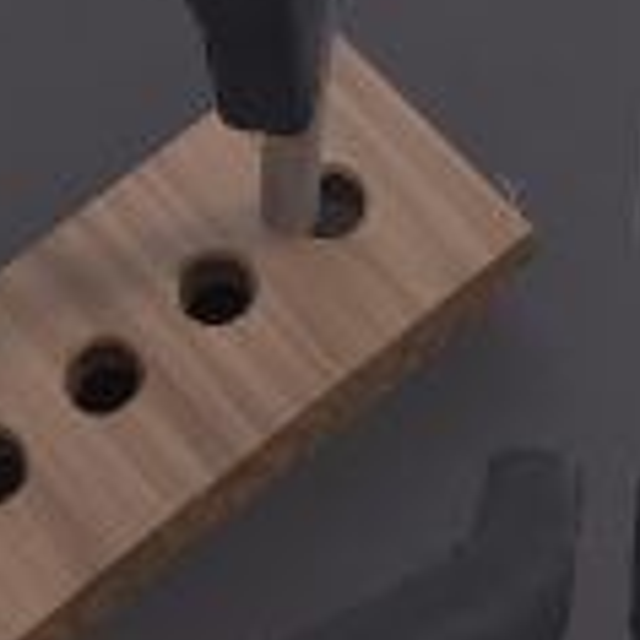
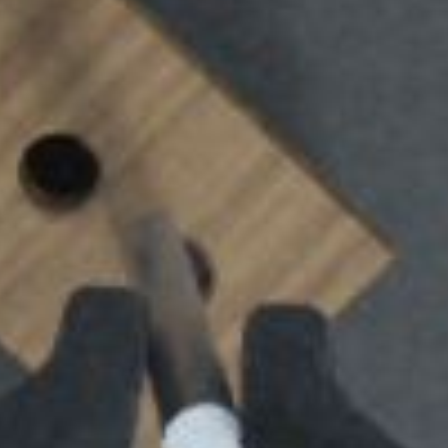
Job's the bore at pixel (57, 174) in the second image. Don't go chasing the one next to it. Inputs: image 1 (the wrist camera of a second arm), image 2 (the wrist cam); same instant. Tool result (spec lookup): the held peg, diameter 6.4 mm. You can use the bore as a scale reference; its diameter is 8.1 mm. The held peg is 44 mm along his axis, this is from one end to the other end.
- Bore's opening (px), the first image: (214, 287)
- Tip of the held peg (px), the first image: (288, 212)
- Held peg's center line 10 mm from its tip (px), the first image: (291, 156)
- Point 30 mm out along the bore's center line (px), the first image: (177, 148)
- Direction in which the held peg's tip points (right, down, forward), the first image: [-0.11, 0.47, 0.88]
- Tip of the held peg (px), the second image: (150, 242)
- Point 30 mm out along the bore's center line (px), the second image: (24, 257)
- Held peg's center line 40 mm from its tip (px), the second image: (199, 421)
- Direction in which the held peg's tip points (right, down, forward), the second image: [-0.07, -0.39, 0.92]
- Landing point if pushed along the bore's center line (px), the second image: (150, 241)
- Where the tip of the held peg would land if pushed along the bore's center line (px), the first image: (288, 215)
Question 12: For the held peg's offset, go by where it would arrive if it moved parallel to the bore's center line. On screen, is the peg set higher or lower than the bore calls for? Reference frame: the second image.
lower
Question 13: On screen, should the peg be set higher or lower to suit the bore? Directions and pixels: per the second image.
higher
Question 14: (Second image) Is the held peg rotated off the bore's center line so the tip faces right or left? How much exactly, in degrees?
Left, 8°
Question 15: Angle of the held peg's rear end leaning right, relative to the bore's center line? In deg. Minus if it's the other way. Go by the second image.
8
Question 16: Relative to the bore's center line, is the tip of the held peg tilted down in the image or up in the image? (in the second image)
Up
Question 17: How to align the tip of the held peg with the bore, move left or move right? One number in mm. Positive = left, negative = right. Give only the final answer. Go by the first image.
9.3
